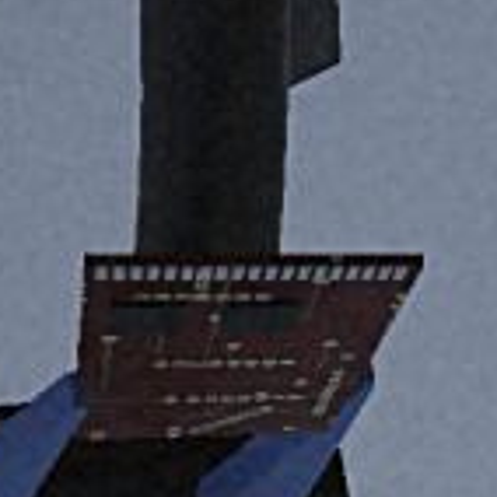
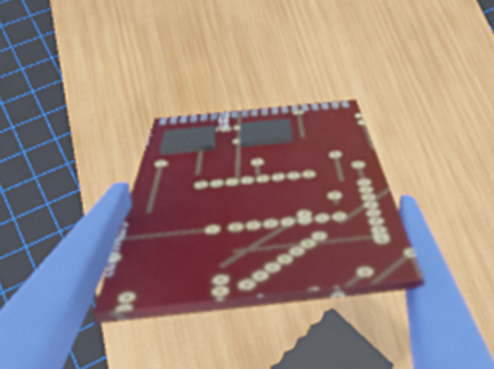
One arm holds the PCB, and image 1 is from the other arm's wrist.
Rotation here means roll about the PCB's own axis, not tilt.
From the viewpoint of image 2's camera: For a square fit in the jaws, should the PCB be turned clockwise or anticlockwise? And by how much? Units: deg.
Clockwise, 6°
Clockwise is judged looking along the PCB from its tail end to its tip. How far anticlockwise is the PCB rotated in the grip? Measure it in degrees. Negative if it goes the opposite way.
6
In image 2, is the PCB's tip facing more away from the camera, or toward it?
Away
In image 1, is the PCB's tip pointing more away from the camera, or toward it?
Toward
